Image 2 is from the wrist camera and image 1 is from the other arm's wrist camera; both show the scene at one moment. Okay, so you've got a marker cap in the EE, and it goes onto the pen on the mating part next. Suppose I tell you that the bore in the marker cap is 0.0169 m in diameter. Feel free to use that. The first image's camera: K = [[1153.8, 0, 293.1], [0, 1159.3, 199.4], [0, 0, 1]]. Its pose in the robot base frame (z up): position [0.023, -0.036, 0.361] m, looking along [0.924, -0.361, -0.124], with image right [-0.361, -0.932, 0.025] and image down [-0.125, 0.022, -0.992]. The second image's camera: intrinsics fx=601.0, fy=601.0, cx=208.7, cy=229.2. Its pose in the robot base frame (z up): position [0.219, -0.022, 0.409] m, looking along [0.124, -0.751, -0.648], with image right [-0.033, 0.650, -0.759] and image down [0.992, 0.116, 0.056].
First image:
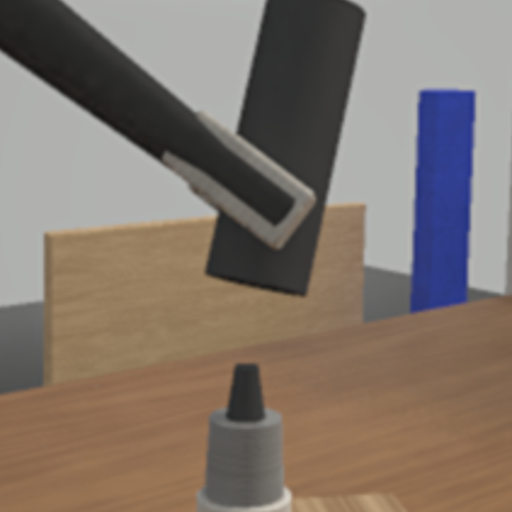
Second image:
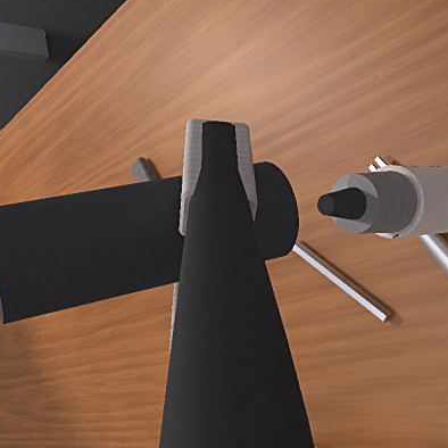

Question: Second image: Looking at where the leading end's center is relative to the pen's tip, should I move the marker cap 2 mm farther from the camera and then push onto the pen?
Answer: No. That move goes the wrong way. Tilt the marker cap's rear end 8 degrees up in the image and 17 degrees closer to the camera, pivoting on its leading end. Shift the marker cap 2 mm closer to the camera. Then slide it straight on.
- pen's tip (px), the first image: (246, 365)
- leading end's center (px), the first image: (255, 285)
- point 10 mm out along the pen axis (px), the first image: (247, 315)
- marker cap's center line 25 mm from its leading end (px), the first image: (282, 160)
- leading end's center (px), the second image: (272, 209)
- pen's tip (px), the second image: (325, 204)
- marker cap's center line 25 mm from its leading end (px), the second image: (162, 231)
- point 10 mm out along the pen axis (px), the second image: (296, 206)
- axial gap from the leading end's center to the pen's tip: 16 mm
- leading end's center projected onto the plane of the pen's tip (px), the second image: (319, 207)
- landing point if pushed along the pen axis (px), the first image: (253, 364)
